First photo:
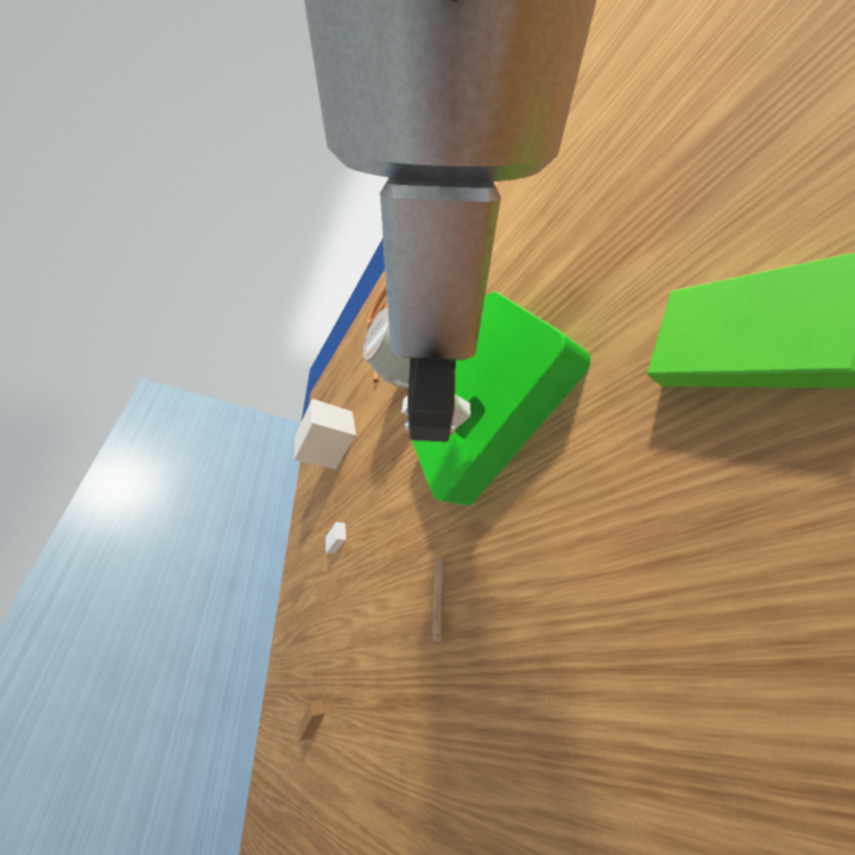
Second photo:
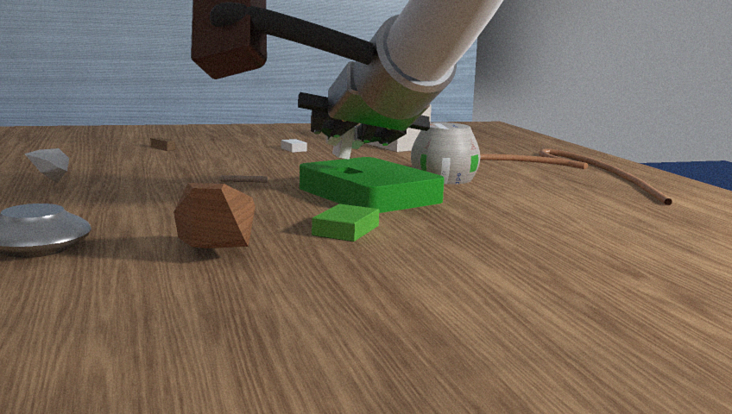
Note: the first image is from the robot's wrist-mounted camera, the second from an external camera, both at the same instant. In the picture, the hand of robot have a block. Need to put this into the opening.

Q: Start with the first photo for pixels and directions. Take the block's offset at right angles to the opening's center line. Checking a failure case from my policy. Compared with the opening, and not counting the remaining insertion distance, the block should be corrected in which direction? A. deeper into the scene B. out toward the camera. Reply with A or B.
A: A

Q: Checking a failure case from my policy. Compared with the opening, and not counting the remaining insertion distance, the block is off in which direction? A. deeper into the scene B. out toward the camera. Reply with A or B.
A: B

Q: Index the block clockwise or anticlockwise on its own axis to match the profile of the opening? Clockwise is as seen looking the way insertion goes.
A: Anticlockwise
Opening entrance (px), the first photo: (467, 419)
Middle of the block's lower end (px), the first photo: (457, 419)
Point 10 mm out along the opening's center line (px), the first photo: (451, 414)
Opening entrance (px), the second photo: (348, 170)
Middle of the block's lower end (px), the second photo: (340, 156)
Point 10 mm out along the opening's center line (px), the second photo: (348, 157)
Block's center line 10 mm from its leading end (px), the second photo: (343, 143)
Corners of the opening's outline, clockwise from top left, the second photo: (330, 168), (347, 166), (365, 172), (348, 174)
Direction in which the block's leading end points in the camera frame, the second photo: [-0.21, 0.96, 0.19]
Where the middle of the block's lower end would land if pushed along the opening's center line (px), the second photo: (340, 172)
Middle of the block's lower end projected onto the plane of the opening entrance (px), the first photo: (476, 427)

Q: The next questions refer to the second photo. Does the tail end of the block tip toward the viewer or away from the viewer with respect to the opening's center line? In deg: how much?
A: Away, 2°
